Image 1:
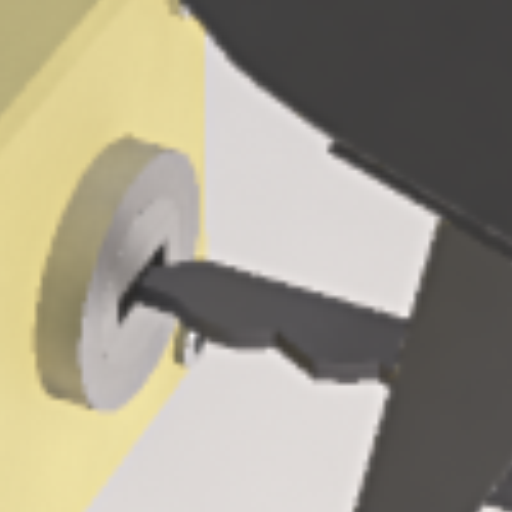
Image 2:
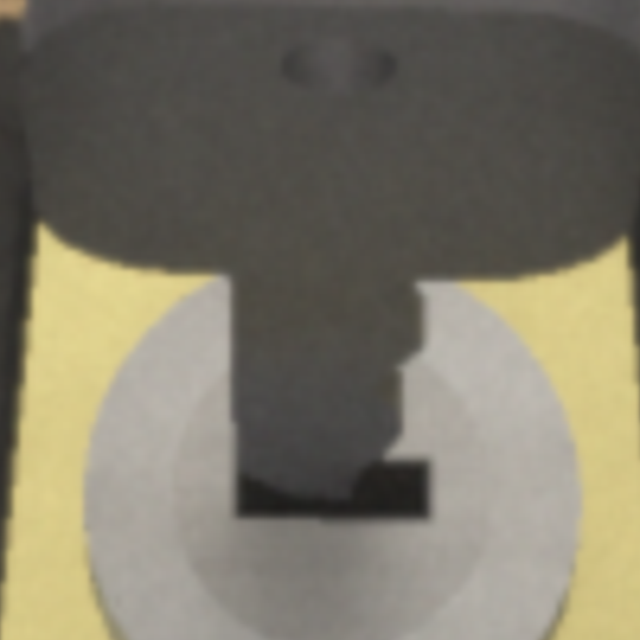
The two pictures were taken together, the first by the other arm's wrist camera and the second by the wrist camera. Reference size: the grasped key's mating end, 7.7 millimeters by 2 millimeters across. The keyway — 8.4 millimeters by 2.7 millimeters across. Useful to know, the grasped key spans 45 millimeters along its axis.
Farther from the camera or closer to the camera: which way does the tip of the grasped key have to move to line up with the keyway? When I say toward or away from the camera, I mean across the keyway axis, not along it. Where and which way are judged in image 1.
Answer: closer
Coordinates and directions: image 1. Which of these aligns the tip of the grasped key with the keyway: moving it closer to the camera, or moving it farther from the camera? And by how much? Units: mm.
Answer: 0.6 mm closer
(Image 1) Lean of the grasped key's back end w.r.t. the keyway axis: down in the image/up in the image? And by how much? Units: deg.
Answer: 0 deg
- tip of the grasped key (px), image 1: (145, 285)
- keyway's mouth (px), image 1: (141, 282)
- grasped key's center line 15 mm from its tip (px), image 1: (320, 337)
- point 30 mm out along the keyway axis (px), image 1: (497, 388)
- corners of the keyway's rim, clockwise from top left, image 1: (165, 237), (165, 265), (117, 327), (117, 299)
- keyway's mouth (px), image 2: (332, 488)
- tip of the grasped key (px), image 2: (324, 474)
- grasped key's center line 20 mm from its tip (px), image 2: (330, 280)
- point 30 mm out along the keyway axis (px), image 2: (344, 183)
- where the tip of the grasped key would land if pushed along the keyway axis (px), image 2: (324, 475)
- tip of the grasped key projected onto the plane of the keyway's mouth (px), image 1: (143, 285)
